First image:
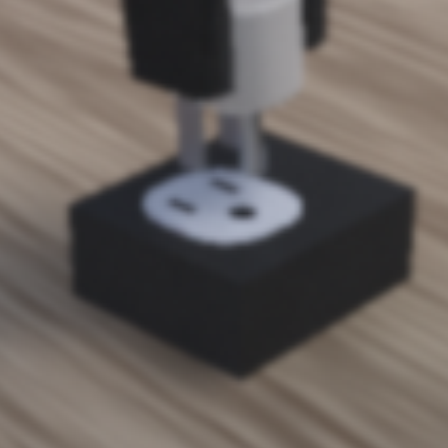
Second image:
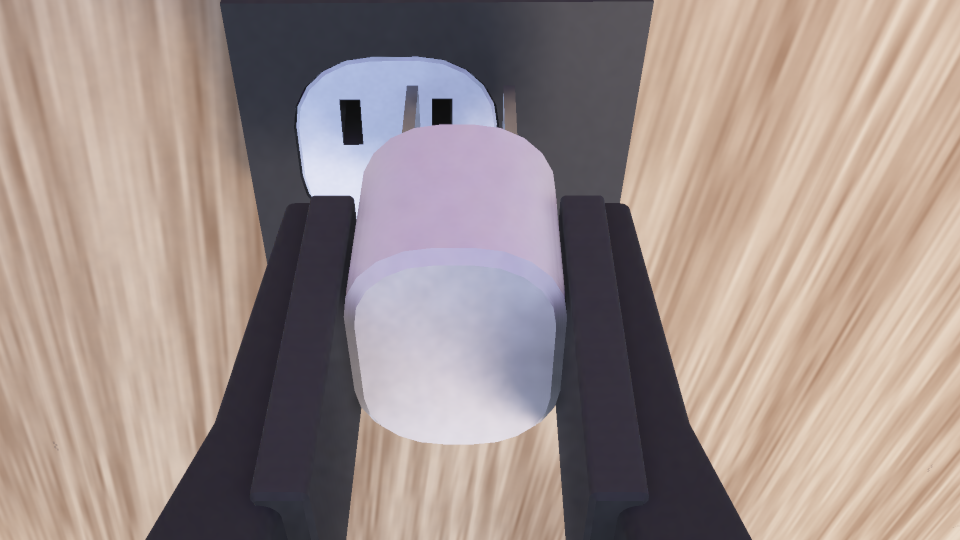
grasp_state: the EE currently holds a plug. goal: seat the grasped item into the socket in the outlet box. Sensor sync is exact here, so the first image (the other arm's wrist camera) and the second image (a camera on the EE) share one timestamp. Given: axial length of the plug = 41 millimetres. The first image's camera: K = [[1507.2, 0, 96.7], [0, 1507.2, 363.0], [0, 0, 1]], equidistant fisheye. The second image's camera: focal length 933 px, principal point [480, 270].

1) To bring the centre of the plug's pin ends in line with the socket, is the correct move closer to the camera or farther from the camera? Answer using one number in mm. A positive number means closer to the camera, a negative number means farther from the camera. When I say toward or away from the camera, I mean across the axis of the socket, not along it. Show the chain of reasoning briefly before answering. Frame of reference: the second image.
The second image: tip at [461, 135], socket at [398, 151]
The first image: tip at [231, 164], socket at [221, 203]
Let g be the gap along the axis, d the offset away from the second image's camera, and s the offset to the right in the second image
s ≈ 9.0 mm
In the second image it looks -2.3 mm out along the axis: 0.6 g + 0.8 d - 0.04 s = -2.3
In the first image it looks 8.2 mm out along the axis: 0.89 g - 0.31 d + 0.34 s = 8.2
Solving: g = 3.9 mm, d = -5.4 mm
=> -5.4
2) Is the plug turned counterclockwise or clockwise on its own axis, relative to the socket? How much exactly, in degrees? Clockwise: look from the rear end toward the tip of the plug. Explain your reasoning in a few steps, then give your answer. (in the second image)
Across its tip, its midline runs from [410, 135] to [513, 135]
Matched to the socket, that would run from [410, 134] to [513, 136]
So it's rolled about 2° counterclockwise
=> counterclockwise, 2 degrees
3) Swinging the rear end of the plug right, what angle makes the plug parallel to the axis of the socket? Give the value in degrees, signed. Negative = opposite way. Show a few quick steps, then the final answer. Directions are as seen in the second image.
Tip at [461, 135]
30 mm back along its center line: [458, 289]
If it were straight, that would be at [473, 289]
The difference has a component of 15.8 px left
At about 8.71 px/mm, that's 15.8 / 8.71 = 1.8 mm
Its rear end leans asin(1.8 / 30) = 3° that way, so its tip points right
=> 3
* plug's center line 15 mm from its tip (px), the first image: [228, 100]
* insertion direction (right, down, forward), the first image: [0.04, 0.84, 0.55]
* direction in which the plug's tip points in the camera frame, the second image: [0.00, -0.69, 0.72]
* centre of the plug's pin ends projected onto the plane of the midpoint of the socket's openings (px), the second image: [460, 119]
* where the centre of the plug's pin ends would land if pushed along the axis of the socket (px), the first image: [231, 181]
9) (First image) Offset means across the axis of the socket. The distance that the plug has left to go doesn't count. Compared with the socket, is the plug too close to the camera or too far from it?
Too far
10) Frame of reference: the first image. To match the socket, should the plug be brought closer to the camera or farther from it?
Closer
